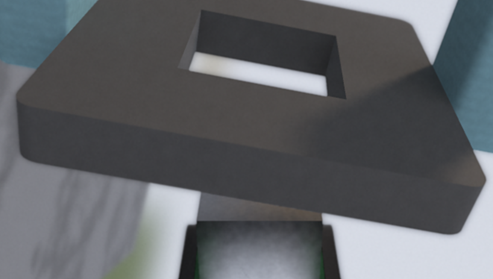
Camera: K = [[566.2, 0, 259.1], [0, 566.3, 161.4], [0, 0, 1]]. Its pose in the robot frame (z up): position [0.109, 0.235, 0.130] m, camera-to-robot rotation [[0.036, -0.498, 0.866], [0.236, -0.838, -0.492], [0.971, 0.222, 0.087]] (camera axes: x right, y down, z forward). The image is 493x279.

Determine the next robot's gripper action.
Swing the held object's rear end 10° to the left and 5° away from the viewer, pivoting on its leading end. Turn it 3° anticlockwise, as seen from its rear end. Move the held object 0.44 cm away from the viewer. Then push it straight on.
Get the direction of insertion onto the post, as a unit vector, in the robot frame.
[0.00, -0.97, 0.24]
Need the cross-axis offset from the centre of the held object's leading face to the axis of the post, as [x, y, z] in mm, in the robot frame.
[4.4, 0.0, 0.2]
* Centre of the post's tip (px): [259, 186]
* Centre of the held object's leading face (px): [257, 95]
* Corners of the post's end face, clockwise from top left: [206, 157], [312, 157], [323, 220], [195, 220]
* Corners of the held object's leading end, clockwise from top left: [127, 4], [398, 57], [466, 240], [11, 161]
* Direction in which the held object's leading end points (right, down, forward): [-0.18, 0.81, 0.56]
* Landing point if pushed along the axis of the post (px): [257, 202]
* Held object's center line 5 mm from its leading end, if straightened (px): [257, 59]
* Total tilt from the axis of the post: 11°
